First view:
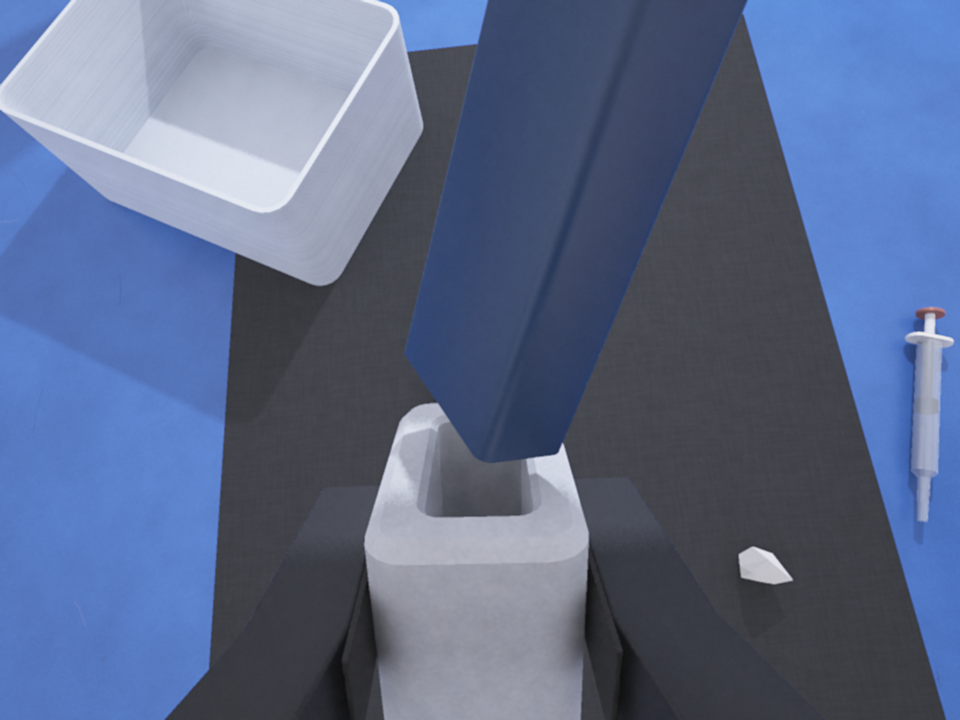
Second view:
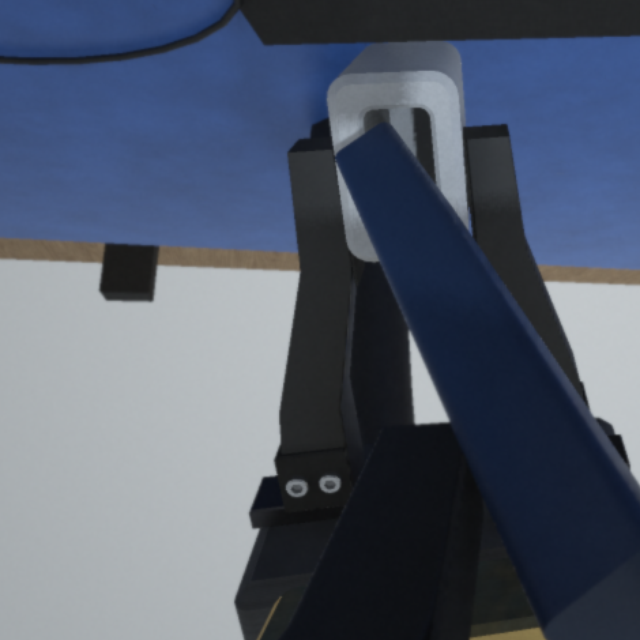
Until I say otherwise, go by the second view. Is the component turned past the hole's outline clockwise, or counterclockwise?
counterclockwise
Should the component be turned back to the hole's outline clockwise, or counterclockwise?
clockwise
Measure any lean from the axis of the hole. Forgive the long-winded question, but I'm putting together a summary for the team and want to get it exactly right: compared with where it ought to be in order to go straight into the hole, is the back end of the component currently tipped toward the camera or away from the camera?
Away
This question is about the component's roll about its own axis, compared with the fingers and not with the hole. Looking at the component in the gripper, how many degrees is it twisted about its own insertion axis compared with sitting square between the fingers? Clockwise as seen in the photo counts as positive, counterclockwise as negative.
-24.8°
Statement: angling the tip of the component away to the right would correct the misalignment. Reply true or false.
true
